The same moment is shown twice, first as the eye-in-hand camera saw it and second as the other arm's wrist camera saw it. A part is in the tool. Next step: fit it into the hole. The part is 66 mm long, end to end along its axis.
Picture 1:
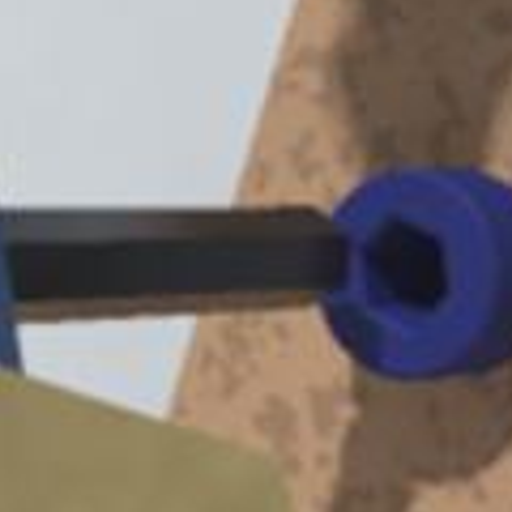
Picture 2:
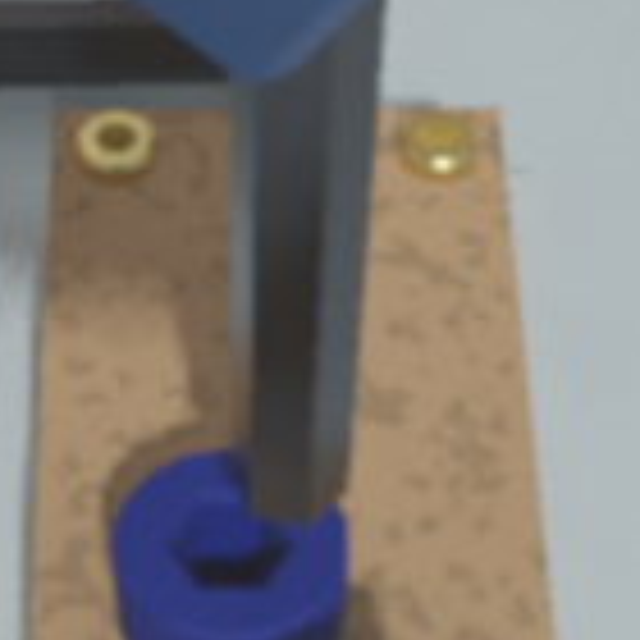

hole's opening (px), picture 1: (400, 275)
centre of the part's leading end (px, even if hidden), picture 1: (315, 257)
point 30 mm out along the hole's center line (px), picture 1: (144, 286)
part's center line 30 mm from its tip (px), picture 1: (46, 265)
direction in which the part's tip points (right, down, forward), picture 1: [0.77, -0.04, 0.64]
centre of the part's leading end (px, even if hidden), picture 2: (289, 485)
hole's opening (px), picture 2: (230, 539)
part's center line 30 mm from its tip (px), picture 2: (303, 122)
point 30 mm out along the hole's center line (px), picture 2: (229, 205)
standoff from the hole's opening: 6 mm
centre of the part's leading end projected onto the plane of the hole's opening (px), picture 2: (287, 539)
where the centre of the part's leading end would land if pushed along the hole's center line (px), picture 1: (360, 255)
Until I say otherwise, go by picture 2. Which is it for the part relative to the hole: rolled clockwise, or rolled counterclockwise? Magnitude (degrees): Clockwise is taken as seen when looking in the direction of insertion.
clockwise, 13°
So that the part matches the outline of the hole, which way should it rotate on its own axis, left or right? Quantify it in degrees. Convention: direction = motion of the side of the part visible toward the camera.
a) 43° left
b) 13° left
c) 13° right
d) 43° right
c
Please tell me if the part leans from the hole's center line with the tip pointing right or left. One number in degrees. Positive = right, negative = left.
0
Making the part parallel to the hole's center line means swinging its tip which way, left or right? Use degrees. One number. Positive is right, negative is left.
0
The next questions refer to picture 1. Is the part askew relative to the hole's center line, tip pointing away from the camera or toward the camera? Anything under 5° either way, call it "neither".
neither
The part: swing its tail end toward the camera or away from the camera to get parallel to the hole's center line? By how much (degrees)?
0°
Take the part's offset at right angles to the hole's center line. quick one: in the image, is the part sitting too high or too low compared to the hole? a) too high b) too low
a
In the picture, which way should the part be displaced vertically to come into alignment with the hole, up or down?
Down
